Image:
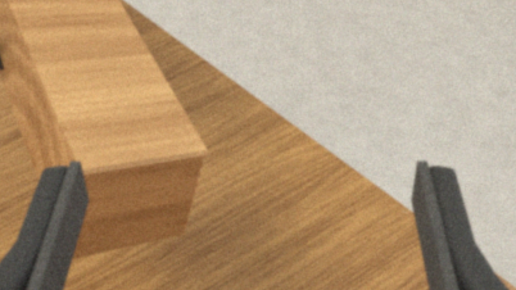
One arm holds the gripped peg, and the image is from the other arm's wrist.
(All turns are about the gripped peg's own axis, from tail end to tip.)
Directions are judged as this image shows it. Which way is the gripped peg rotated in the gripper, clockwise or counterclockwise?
Clockwise

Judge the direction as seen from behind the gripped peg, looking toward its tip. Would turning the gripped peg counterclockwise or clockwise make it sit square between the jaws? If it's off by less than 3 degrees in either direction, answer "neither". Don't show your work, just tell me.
Clockwise
